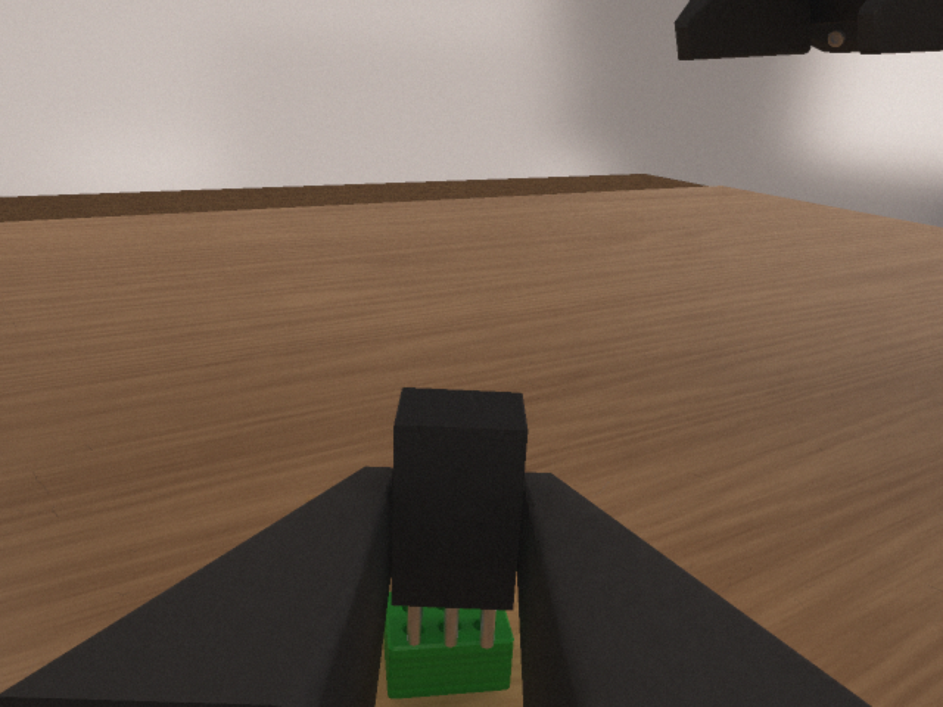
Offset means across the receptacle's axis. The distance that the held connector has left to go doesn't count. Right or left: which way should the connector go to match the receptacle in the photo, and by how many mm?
Left, 0.7 mm
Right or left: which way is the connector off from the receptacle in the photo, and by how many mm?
Right, 0.7 mm
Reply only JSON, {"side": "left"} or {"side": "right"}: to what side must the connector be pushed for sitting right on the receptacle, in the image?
{"side": "left"}
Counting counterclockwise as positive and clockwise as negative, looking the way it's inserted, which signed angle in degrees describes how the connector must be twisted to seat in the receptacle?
9°
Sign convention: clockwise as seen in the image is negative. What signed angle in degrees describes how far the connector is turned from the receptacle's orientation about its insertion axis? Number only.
-9
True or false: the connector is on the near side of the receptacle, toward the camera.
True
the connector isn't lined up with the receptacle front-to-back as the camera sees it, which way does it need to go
back, away from the camera
